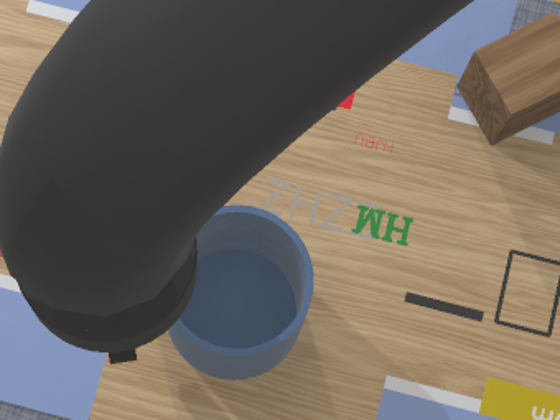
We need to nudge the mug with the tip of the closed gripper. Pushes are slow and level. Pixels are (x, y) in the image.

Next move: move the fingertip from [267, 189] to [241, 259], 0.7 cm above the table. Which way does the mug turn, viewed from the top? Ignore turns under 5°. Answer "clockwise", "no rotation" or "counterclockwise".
no rotation
